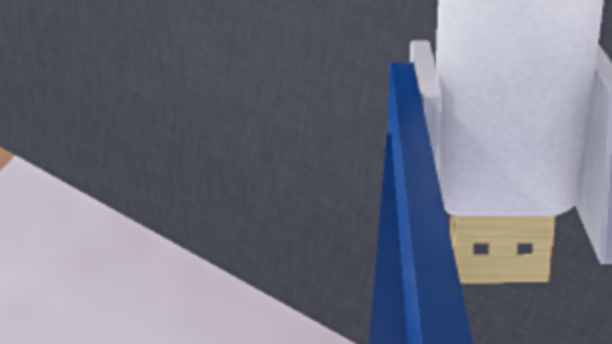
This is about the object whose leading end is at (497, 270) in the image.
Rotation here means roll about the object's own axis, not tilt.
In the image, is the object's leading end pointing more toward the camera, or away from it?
away
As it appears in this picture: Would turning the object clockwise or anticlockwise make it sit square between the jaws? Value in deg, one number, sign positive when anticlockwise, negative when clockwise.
-0.6
